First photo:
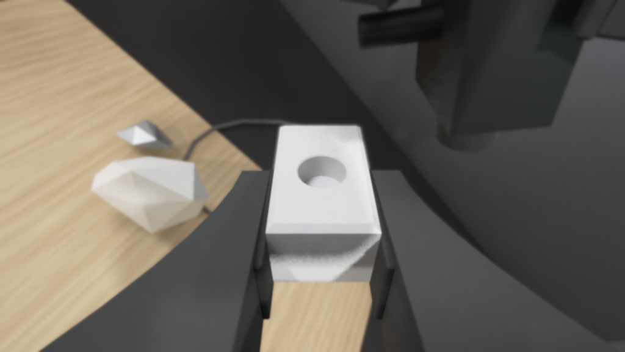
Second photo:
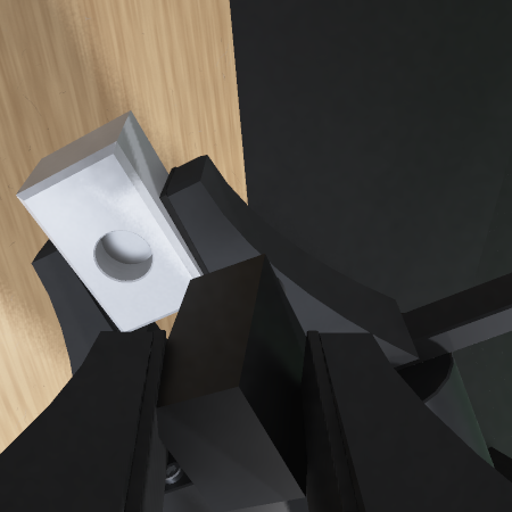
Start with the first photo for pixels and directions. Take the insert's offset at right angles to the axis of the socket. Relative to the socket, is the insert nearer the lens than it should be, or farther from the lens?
Nearer
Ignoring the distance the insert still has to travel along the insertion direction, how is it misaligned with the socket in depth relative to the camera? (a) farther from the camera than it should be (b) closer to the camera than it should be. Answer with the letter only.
b
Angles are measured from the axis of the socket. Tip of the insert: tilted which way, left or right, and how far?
8° to the right
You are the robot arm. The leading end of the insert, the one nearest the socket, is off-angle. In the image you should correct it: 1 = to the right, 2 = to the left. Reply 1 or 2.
2
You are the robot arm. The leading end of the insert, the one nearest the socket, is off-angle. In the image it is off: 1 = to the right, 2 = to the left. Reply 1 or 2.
1
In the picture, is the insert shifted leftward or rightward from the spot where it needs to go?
It's shifted rightward.
